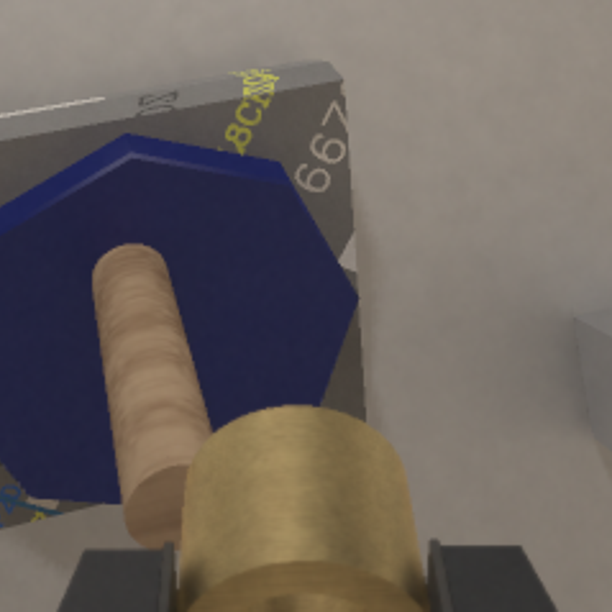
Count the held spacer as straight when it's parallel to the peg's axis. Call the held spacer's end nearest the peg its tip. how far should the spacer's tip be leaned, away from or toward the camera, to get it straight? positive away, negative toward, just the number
+2°

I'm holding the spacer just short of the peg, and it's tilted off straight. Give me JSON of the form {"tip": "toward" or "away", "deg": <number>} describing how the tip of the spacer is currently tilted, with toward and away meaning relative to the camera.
{"tip": "toward", "deg": 2}

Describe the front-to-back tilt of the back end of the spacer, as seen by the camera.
Leaning away from the camera

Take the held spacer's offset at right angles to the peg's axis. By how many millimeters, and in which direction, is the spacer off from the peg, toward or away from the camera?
26.9 mm toward the camera

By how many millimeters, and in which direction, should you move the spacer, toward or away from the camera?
26.9 mm away from the camera

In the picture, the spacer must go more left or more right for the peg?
More left

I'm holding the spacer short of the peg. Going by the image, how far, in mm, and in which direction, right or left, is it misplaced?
13.6 mm, right

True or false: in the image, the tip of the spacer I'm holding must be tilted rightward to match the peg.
False
